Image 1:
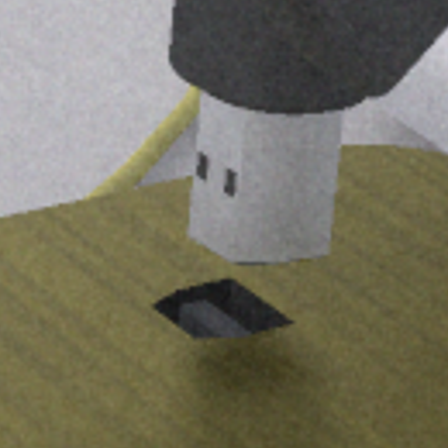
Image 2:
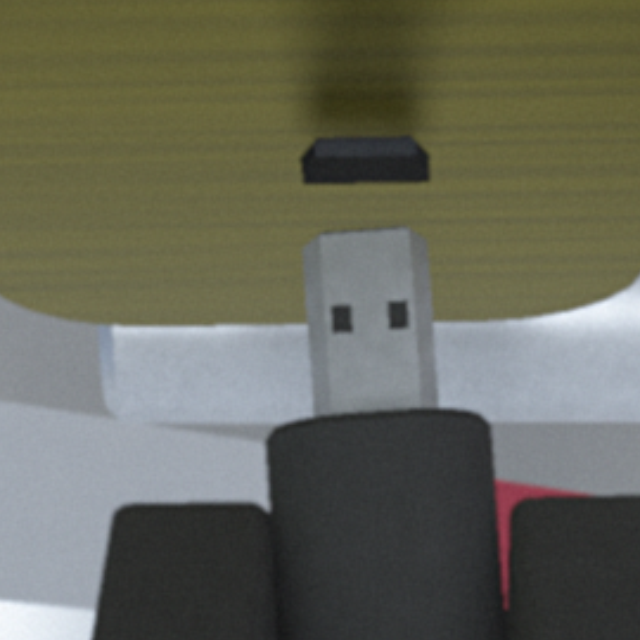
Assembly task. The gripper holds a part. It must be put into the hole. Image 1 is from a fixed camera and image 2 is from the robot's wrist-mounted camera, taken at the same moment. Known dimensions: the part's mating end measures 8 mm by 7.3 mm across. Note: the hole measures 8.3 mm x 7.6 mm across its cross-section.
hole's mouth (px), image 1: [217, 310]
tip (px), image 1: [252, 245]
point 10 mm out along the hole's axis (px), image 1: [225, 181]
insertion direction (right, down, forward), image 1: [-0.09, 0.92, 0.39]
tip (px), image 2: [364, 244]
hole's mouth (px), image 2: [365, 160]
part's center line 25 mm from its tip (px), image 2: [391, 629]
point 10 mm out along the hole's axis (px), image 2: [367, 311]
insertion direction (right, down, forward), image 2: [-0.01, -0.99, 0.17]
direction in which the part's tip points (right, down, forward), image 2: [-0.07, -0.99, 0.09]
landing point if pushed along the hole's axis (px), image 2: [363, 176]
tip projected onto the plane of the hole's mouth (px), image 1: [249, 304]

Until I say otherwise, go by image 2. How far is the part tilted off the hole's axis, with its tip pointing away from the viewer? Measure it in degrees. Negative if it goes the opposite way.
-5

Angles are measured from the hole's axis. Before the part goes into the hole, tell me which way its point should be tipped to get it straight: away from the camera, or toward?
Away

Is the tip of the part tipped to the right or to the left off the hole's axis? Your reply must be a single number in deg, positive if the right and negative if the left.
-3

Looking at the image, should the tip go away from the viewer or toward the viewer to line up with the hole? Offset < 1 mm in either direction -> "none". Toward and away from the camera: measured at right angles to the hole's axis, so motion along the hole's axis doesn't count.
toward

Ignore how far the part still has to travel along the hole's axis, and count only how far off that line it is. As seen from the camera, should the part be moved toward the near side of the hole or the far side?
near

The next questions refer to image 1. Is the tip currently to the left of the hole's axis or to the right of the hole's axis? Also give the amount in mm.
right, 2.2 mm

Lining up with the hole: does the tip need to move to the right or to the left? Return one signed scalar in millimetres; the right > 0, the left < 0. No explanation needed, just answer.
-2.2

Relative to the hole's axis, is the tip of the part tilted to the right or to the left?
left

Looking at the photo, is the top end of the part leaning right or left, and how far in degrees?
Right, 2°
